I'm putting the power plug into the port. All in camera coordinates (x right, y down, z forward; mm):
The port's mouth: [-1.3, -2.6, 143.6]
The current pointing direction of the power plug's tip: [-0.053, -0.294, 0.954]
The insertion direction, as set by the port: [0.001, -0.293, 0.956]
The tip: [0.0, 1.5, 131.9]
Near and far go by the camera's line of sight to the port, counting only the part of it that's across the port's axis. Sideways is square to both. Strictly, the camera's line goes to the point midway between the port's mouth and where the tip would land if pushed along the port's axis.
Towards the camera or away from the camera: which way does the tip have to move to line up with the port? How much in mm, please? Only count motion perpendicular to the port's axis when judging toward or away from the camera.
0.5 mm towards
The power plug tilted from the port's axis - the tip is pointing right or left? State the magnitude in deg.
3° left
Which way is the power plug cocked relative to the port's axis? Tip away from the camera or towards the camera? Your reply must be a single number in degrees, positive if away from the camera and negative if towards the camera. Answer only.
0
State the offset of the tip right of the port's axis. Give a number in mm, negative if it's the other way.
1.3
